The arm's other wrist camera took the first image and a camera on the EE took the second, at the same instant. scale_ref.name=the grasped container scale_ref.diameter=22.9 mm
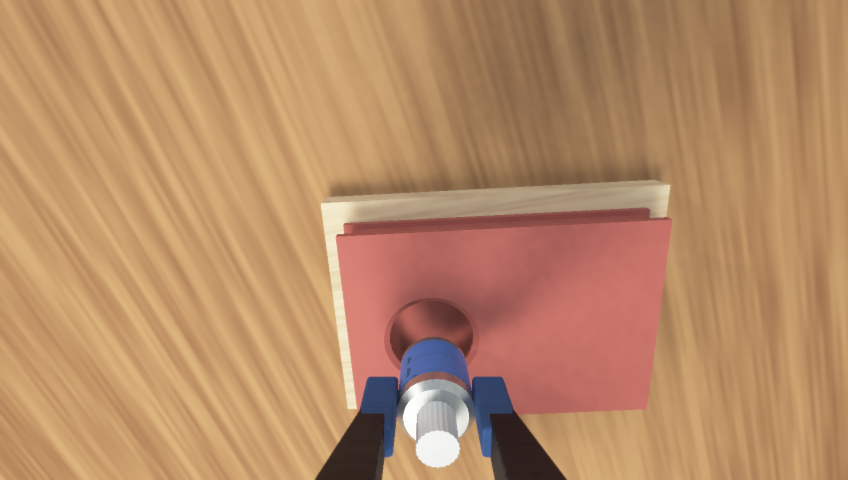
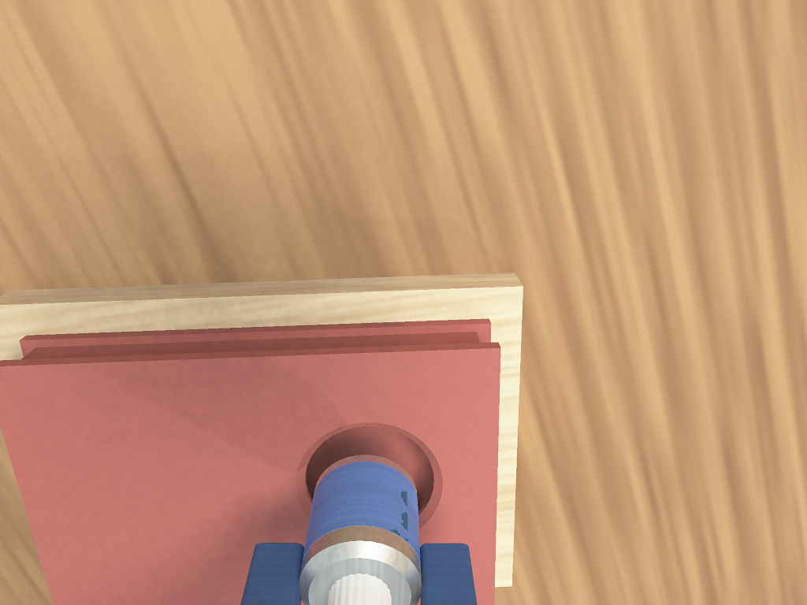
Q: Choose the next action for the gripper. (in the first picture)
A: Swing the grasped container's rear end 3 degrees away from the viewer, pivoting on its leading end. Move the grasped container 4.4 mm toward the viewer. Then slide it straight in.
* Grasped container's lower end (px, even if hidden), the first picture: (433, 363)
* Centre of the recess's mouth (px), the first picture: (431, 340)
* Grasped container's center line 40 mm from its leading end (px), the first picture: (437, 446)
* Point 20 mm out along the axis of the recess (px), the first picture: (432, 374)
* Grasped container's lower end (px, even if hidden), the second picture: (366, 490)
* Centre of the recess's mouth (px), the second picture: (369, 486)
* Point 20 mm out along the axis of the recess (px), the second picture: (366, 545)
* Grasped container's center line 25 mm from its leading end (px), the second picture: (360, 579)
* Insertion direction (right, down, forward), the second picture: [-0.02, -0.35, 0.94]
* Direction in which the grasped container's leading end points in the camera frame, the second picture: [-0.01, -0.40, 0.92]
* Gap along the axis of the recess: 7.5 mm
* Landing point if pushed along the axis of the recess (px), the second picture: (367, 471)
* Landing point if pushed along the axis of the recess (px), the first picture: (432, 351)
